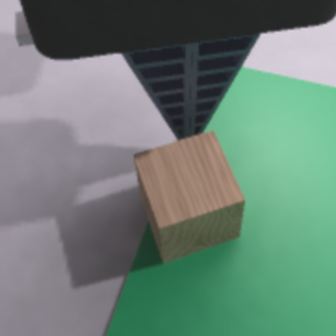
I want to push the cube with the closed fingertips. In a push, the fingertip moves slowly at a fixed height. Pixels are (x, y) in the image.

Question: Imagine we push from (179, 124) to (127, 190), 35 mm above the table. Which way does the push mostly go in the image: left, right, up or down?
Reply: down

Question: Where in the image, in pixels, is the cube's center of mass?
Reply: (188, 197)

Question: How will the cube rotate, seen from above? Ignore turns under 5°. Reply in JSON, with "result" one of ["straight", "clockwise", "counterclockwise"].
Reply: {"result": "counterclockwise"}
